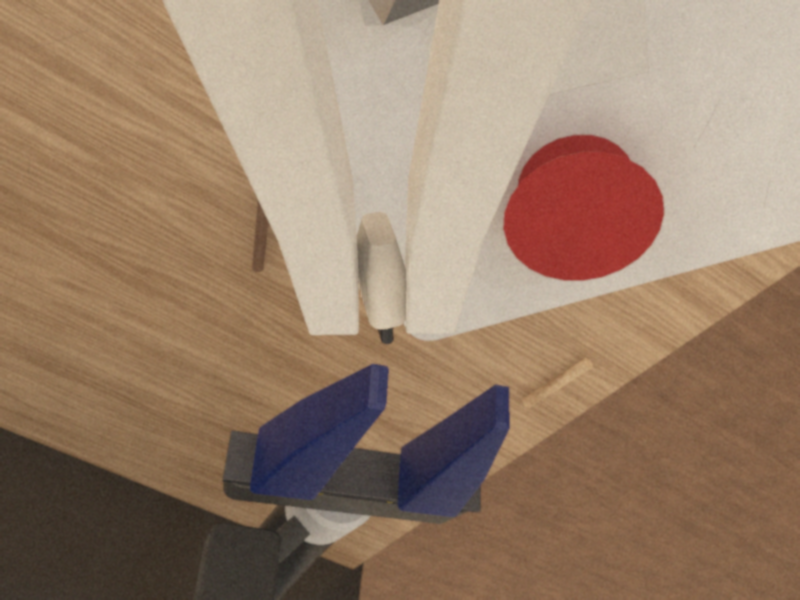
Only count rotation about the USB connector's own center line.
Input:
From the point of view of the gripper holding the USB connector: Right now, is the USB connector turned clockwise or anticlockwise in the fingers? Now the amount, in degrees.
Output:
13 deg anticlockwise
